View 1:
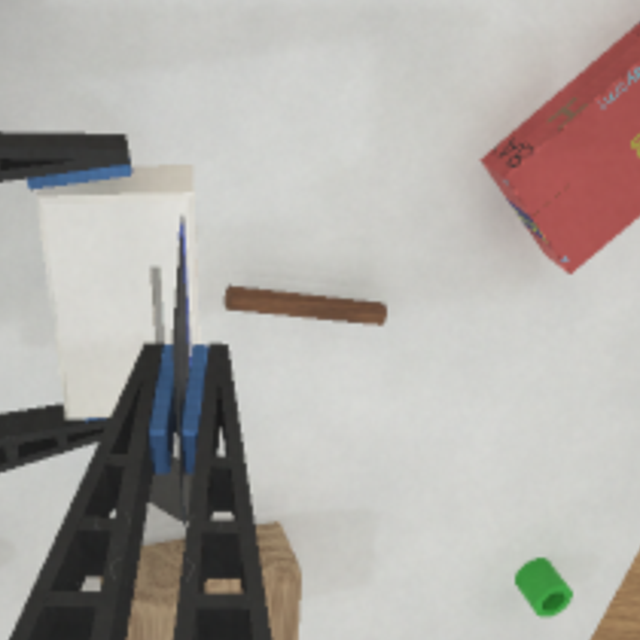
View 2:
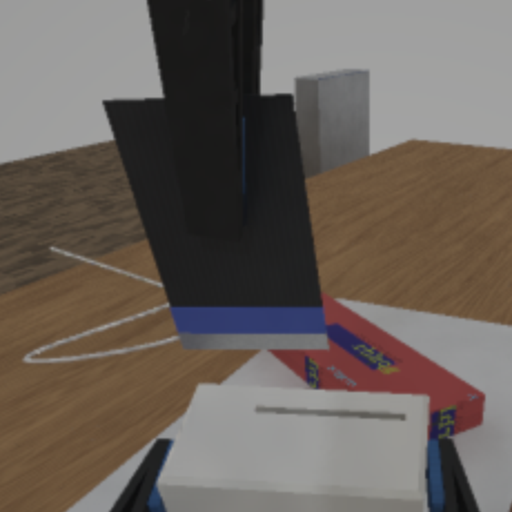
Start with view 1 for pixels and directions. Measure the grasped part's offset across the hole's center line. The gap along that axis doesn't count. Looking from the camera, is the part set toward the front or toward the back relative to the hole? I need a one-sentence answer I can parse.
It is set toward the front.
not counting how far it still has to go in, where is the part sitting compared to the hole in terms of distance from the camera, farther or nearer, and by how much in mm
nearer, 16 mm
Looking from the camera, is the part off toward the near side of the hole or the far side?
Near side
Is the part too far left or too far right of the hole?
right
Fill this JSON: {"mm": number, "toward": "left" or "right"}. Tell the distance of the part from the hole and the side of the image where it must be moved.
{"mm": 5, "toward": "left"}
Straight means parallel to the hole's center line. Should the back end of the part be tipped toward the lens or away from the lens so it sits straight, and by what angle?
Away from the lens, 3°
